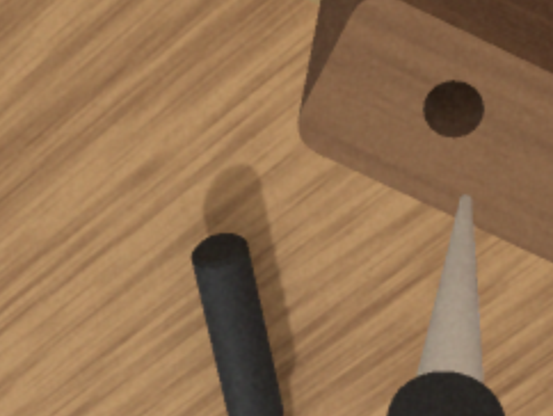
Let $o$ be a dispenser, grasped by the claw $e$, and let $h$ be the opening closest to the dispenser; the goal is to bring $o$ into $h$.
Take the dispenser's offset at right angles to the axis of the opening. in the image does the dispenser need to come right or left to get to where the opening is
left
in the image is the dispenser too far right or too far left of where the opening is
too far right
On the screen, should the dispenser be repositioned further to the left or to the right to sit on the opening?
It should be repositioned further to the left.
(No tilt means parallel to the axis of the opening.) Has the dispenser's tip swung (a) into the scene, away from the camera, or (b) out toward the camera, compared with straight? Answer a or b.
b
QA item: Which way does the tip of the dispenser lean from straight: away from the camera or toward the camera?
The tip leans 2° toward the camera.
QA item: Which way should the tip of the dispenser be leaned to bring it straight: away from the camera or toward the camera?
The tip should be leaned 2° away from the camera.
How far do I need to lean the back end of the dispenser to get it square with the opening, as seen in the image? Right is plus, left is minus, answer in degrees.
5°
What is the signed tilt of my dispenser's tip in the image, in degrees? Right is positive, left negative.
5°
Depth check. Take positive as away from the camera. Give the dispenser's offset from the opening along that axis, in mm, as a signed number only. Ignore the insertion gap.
+4.7
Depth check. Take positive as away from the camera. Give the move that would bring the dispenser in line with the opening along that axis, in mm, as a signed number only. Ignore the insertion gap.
-4.7
